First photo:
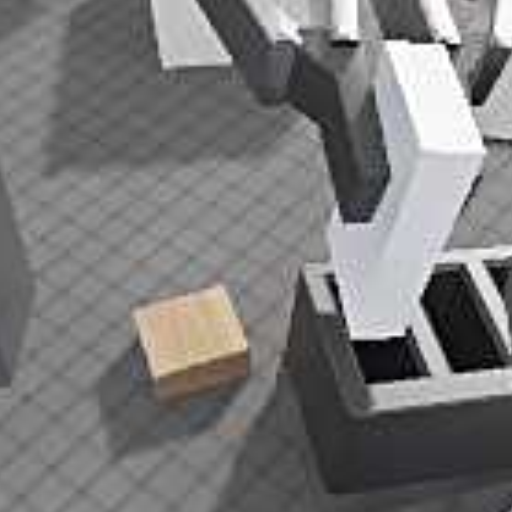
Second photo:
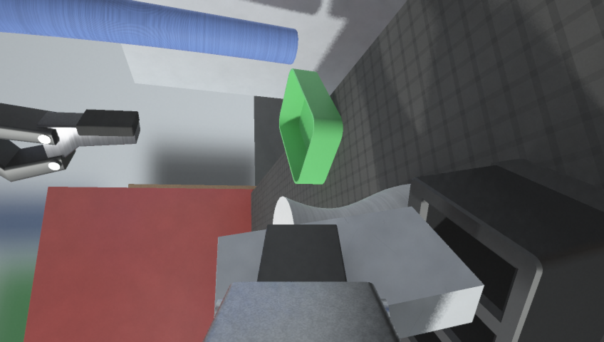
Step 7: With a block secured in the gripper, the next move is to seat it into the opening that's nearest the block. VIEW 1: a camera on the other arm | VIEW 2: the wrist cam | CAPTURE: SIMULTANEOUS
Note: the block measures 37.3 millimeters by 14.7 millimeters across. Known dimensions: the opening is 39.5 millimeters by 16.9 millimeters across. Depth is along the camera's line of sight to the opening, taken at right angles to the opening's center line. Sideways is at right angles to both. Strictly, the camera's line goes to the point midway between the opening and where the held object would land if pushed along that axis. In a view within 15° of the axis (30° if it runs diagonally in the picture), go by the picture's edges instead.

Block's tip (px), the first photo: (362, 284)
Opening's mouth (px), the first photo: (374, 323)
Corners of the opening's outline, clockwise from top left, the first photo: (329, 277), (381, 273), (423, 373), (367, 380)
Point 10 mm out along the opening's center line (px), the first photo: (381, 300)
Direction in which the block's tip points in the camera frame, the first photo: [-0.19, 0.60, 0.78]
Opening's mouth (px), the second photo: (456, 251)
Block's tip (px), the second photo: (438, 256)
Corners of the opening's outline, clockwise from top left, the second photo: (424, 204), (510, 269), (497, 313), (419, 239)
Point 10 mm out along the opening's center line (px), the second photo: (431, 257)
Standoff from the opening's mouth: 12 mm
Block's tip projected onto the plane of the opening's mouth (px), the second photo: (469, 249)
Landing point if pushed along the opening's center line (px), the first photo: (355, 312)
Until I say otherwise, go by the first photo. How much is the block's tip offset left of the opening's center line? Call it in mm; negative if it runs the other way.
6
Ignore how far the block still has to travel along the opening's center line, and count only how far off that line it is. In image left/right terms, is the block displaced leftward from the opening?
Yes
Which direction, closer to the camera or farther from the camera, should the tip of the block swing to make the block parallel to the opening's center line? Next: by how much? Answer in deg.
3 deg closer
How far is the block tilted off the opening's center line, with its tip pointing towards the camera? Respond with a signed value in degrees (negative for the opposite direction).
-3
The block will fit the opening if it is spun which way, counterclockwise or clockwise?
counterclockwise
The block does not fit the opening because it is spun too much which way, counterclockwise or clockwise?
clockwise
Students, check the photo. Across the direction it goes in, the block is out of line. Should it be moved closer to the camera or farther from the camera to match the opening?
Closer
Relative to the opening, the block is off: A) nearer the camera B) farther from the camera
B
